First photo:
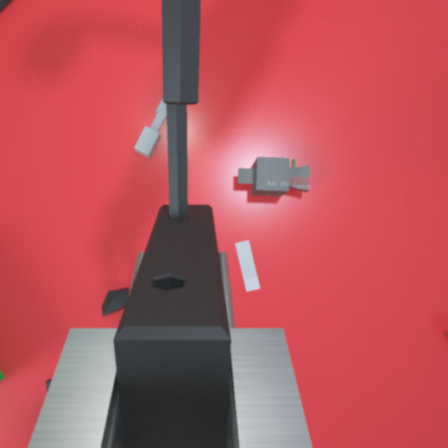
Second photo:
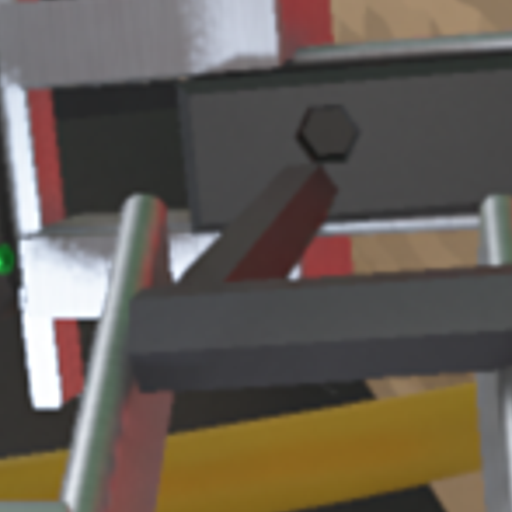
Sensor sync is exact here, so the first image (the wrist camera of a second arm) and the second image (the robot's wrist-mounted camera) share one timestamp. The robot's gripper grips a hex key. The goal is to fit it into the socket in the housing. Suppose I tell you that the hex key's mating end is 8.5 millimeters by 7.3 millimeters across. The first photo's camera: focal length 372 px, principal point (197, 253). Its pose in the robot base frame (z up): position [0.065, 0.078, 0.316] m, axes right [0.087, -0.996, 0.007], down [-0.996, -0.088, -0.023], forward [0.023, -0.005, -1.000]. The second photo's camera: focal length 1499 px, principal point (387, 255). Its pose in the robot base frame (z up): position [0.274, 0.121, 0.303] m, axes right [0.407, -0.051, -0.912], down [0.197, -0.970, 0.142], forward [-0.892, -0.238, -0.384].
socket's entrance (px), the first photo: (168, 281)
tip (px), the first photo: (180, 103)
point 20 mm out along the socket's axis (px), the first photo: (166, 206)
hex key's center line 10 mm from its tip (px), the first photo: (181, 49)
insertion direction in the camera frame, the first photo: [0.00, 0.93, 0.38]
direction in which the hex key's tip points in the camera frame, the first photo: [-0.03, 0.90, 0.44]
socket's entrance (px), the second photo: (327, 134)
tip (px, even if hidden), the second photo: (306, 192)
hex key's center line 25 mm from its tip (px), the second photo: (281, 225)
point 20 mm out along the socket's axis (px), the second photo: (322, 145)
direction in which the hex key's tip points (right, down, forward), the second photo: [0.06, -0.19, 0.98]
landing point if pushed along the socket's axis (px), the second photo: (320, 160)
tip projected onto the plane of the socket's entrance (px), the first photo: (183, 284)
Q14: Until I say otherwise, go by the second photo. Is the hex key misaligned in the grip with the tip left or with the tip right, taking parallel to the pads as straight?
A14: right
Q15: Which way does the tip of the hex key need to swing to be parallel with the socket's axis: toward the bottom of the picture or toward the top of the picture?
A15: down
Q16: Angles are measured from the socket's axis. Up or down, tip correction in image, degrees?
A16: Down 2°
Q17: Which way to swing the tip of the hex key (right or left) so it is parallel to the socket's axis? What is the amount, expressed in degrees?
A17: 4° left
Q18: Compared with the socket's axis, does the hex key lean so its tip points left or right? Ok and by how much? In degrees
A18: 4° right
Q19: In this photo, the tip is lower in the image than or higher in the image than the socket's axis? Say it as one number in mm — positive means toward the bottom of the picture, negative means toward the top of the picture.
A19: +4.0
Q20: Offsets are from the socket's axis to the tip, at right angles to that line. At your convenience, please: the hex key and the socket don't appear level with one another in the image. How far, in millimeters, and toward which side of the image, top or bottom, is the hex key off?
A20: Toward the bottom, 4.0 mm
